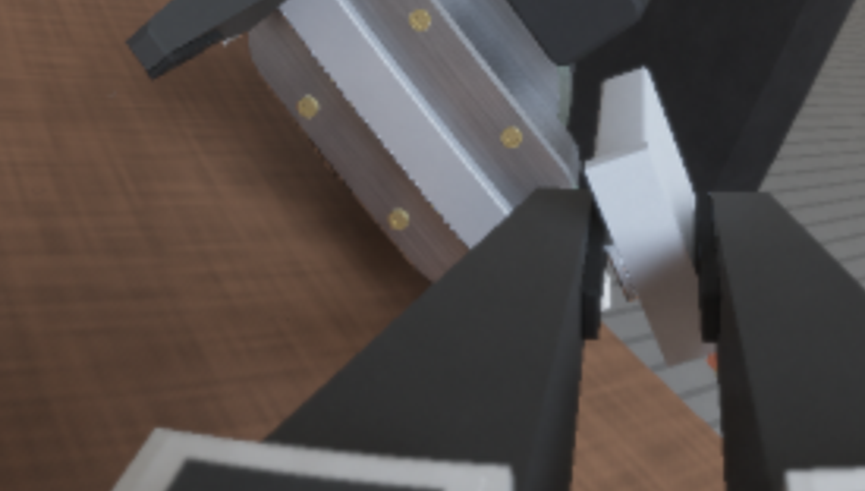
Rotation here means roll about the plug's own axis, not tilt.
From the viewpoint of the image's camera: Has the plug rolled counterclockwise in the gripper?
yes
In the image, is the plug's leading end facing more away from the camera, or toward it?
away
